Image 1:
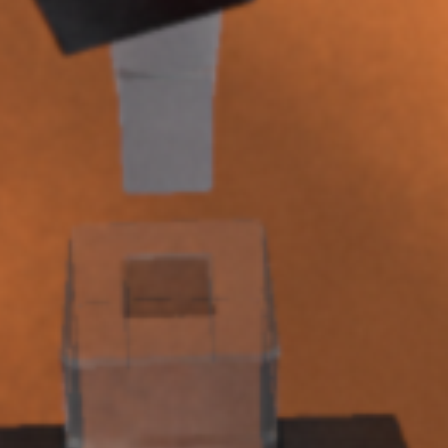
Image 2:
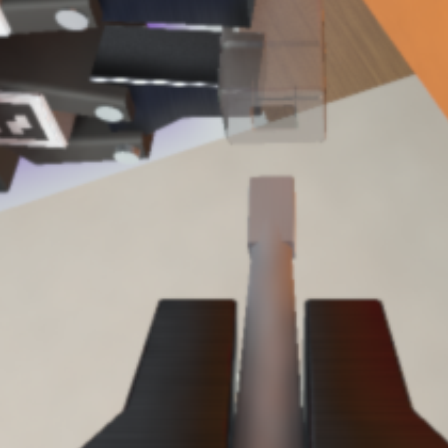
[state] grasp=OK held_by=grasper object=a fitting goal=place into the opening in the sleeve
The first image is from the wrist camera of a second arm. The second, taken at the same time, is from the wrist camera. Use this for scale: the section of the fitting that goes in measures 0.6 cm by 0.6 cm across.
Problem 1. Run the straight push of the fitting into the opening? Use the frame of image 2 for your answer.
Yes. It's lined up and straight, so guide it straight in.
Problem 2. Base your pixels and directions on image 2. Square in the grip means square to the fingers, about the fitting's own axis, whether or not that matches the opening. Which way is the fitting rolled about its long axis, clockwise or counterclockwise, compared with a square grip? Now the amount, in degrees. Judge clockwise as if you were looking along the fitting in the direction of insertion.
Counterclockwise, 3°
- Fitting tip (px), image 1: [167, 167]
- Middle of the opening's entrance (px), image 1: [168, 284]
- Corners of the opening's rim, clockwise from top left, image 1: [125, 256], [209, 254], [213, 313], [124, 315]
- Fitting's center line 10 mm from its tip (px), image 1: [164, 43]
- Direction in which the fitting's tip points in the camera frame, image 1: [0.01, 0.88, 0.47]
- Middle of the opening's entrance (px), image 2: [274, 118]
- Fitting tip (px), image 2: [272, 185]
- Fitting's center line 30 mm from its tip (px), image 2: [268, 427]
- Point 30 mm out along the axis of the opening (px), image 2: [270, 331]
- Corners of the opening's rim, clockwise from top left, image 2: [250, 107], [295, 106], [296, 129], [253, 130]
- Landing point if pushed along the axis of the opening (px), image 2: [273, 118]
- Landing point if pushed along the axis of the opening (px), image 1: [169, 284]
